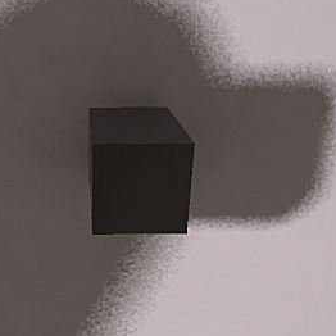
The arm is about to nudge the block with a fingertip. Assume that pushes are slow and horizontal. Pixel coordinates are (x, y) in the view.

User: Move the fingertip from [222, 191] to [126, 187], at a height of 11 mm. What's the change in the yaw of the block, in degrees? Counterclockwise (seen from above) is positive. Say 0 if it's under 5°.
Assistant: -52
